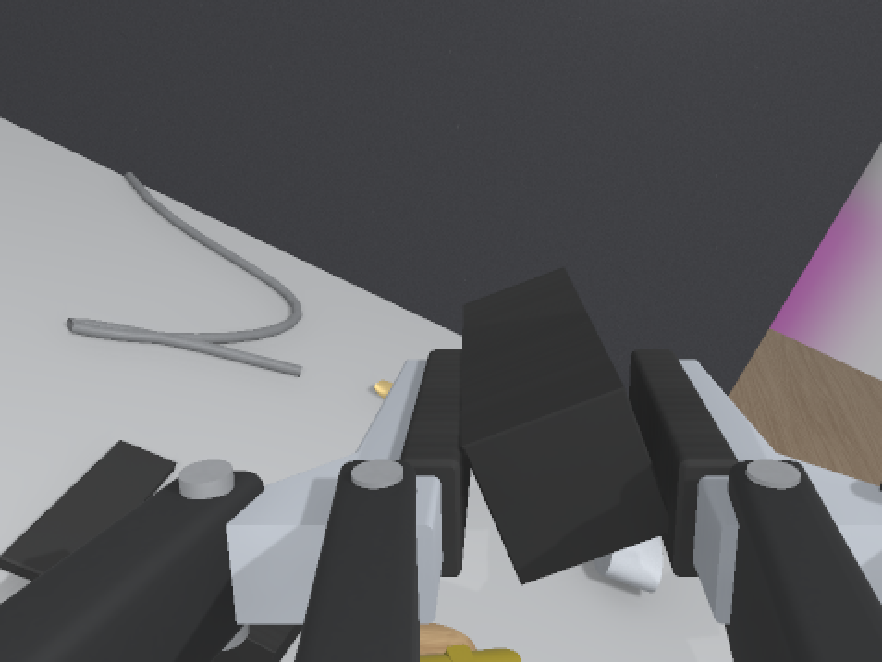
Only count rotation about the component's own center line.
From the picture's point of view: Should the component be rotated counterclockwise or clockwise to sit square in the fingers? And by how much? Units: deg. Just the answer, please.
clockwise, 21 deg
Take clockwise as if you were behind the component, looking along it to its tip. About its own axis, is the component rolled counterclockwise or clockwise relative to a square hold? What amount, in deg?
counterclockwise, 21 deg
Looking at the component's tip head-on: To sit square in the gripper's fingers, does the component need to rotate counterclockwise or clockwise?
counterclockwise
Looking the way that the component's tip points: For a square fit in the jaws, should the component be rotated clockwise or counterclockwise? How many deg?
clockwise, 21 deg
